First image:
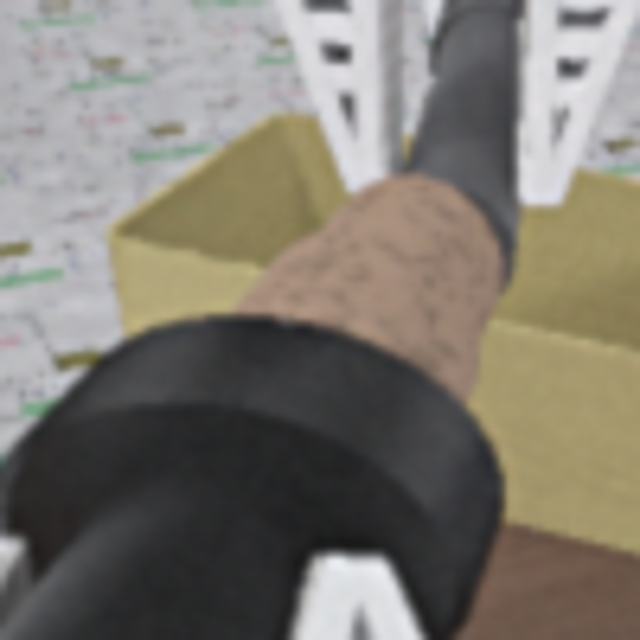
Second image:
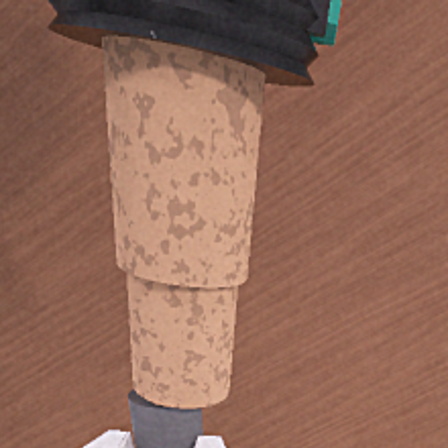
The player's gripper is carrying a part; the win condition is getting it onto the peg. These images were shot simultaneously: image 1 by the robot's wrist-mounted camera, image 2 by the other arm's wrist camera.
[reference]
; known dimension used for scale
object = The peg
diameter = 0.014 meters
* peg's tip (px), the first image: (448, 253)
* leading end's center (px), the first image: (415, 265)
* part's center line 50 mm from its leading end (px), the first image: (273, 490)
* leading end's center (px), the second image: (182, 387)
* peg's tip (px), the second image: (164, 394)
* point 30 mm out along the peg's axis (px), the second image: (146, 215)
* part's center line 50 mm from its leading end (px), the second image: (187, 32)
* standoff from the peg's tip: 1.3 mm
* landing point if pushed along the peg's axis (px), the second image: (182, 393)
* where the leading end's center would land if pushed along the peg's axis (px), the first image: (416, 260)

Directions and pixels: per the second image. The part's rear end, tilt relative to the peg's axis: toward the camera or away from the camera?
toward

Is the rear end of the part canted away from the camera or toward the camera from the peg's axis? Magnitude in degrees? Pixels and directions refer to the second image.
toward, 5.5 degrees

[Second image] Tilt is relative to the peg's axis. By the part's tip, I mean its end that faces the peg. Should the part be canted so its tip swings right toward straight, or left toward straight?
Right

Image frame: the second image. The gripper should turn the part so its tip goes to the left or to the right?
So the tip goes to the right.
